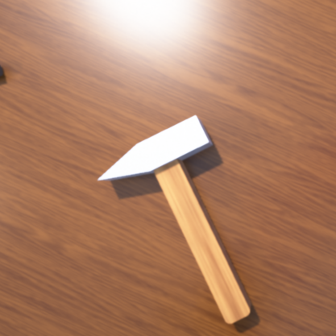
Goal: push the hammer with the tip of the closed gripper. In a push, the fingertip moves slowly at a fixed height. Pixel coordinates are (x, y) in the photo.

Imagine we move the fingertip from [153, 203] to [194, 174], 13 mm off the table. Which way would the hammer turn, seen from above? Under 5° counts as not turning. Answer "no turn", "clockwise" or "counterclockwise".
counterclockwise

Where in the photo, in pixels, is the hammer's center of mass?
[167, 158]

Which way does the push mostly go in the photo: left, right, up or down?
right
